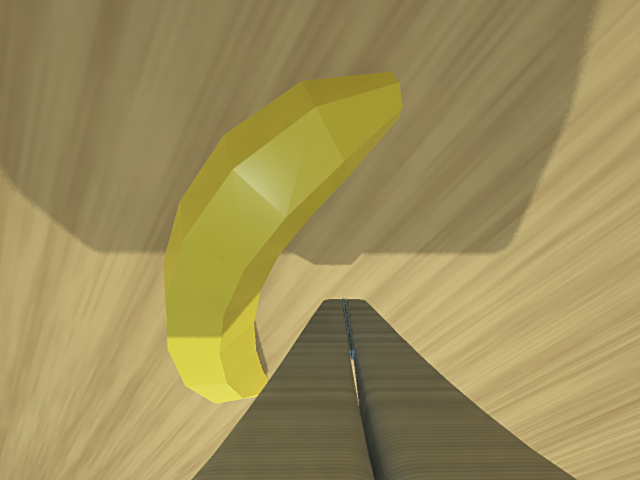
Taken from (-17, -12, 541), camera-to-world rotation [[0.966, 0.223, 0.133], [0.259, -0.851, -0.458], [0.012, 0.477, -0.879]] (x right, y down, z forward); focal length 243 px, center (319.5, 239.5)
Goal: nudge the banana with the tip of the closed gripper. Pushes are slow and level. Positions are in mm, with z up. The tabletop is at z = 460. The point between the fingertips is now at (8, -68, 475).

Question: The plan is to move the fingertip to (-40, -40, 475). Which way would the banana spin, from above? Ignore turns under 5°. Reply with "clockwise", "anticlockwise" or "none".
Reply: anticlockwise

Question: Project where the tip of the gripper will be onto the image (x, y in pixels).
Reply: (211, 194)

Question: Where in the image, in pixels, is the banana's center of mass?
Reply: (237, 281)

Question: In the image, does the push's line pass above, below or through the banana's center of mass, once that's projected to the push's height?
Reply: Above it

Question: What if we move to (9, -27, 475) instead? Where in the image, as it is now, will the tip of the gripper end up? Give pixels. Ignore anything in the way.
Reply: (393, 195)
